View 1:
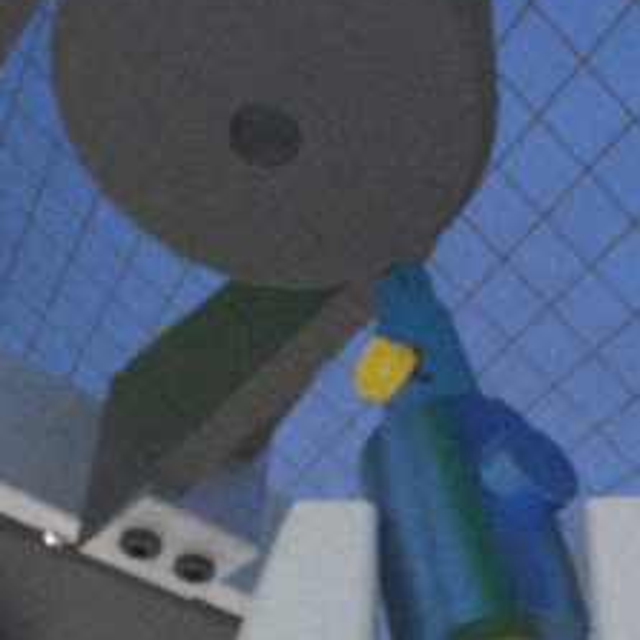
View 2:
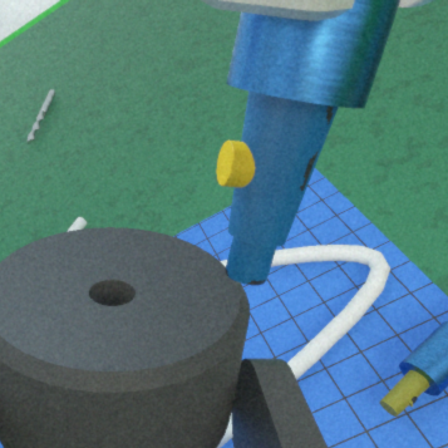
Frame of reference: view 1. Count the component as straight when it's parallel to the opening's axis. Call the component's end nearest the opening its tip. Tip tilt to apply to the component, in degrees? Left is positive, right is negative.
-10°

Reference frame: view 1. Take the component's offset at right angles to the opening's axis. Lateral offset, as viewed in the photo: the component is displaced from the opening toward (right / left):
Right

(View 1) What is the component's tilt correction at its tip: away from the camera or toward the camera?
The tip needs 2° toward the camera.

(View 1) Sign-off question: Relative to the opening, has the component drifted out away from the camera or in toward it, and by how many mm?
Out away from the camera, 10.9 mm

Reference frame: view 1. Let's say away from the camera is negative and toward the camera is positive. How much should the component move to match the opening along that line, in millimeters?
+10.9 mm
